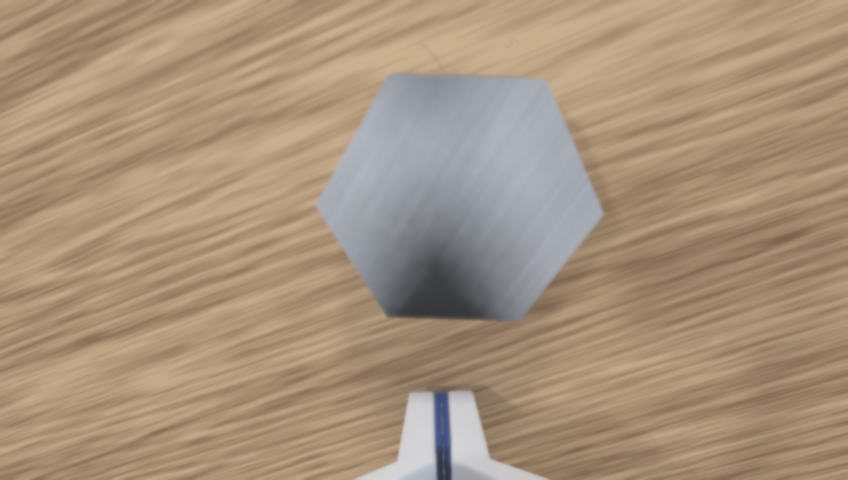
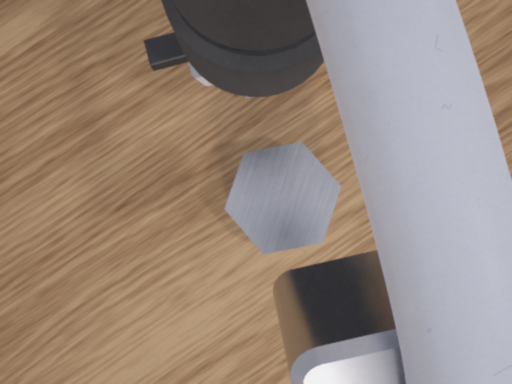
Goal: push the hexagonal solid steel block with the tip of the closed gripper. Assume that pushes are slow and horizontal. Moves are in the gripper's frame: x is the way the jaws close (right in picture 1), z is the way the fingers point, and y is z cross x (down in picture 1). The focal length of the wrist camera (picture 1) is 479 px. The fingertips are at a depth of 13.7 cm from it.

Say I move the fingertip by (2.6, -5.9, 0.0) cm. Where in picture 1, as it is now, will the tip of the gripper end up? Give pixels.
(541, 219)

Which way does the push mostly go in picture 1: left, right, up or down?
up

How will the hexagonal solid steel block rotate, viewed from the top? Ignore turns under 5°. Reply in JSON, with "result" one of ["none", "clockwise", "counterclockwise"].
{"result": "counterclockwise"}
